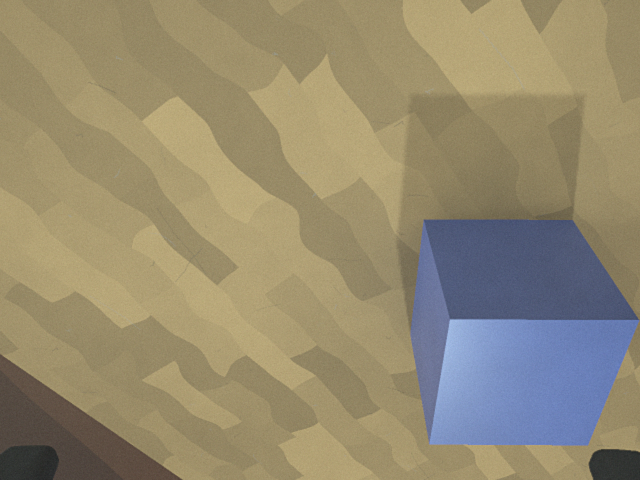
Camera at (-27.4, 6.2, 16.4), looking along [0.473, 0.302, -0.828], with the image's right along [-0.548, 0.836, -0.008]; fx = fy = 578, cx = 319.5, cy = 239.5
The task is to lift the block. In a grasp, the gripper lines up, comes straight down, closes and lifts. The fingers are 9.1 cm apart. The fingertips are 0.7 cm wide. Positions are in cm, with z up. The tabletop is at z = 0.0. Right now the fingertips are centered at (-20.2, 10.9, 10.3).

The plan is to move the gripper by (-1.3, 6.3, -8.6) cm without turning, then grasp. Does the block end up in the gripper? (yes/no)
yes

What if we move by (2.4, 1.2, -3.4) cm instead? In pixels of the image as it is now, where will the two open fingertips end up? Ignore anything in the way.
(127, 402) and (497, 405)
